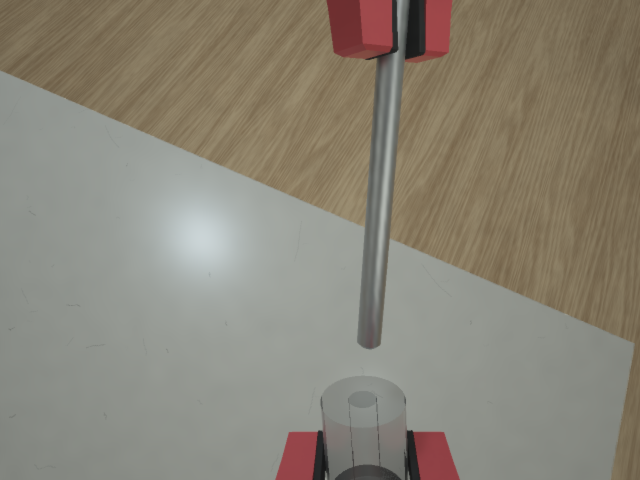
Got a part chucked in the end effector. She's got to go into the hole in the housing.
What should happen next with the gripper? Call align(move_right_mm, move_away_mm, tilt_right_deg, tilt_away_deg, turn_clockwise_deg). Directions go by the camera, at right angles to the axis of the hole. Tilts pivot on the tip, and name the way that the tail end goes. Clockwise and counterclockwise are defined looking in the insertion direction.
align(-1.9, 0.7, -7, 1, 0)
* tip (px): (368, 345)
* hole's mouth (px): (362, 399)
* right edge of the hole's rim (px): (376, 398)
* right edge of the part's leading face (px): (377, 345)
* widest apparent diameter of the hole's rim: 28 px
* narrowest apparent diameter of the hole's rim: 17 px
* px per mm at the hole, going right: 4.6
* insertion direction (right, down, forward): [0.08, 0.97, 0.21]
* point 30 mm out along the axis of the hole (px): (354, 266)
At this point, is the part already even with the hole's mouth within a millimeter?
no
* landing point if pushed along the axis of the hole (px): (371, 400)
